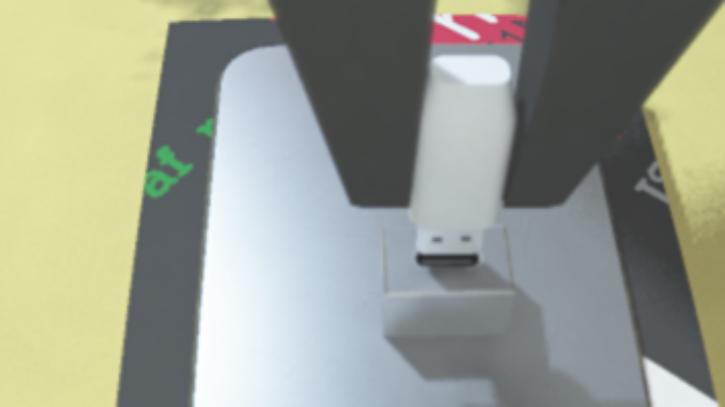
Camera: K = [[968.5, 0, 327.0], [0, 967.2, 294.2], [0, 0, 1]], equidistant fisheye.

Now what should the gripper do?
It's lined up and straight, so slide it straight in.

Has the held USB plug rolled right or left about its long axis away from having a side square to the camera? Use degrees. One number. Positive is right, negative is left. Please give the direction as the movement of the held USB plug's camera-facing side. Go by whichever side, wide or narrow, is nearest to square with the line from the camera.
11
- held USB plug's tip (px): (448, 246)
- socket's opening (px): (447, 258)
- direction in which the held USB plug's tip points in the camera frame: [0.02, 0.55, 0.83]
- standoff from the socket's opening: 2.6 mm
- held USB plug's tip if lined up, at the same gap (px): (448, 247)
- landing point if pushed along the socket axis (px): (447, 258)
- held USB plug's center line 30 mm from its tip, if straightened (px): (469, 78)
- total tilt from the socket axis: 0°
